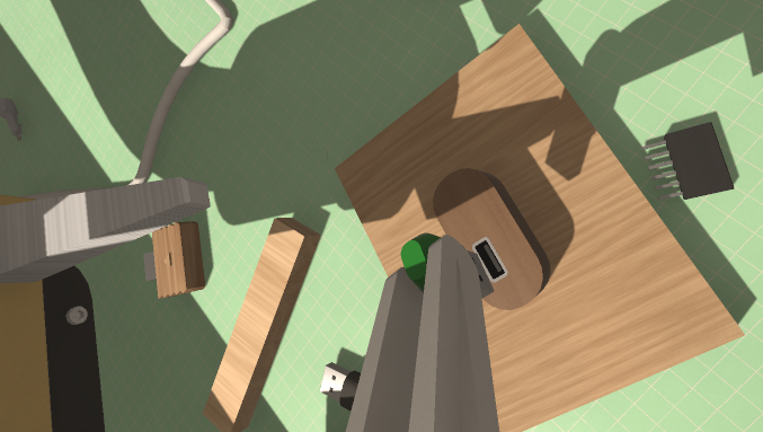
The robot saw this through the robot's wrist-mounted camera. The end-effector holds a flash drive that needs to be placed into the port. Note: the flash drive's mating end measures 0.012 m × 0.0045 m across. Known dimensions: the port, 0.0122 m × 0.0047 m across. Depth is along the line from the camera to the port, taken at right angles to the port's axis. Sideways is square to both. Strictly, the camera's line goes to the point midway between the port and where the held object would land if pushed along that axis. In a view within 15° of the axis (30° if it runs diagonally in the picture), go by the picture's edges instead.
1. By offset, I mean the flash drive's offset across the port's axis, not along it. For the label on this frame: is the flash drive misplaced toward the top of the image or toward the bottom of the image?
Bottom
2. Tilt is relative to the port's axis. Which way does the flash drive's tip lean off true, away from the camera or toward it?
Toward
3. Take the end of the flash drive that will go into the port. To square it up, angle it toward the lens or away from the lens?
Away from the lens
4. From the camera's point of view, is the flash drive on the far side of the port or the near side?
The near side
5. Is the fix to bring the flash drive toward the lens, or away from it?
Away from the lens, 2 mm.
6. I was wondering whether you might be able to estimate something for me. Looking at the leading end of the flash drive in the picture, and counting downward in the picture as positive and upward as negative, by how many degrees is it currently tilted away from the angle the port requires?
+16°
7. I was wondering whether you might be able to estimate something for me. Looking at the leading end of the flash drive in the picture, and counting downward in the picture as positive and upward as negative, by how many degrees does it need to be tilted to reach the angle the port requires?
-16°
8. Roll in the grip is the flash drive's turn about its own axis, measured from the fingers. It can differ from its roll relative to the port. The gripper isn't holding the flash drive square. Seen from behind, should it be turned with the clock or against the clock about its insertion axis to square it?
It should be turned against the clock.
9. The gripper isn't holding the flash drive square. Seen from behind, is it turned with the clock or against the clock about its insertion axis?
It's turned with the clock.
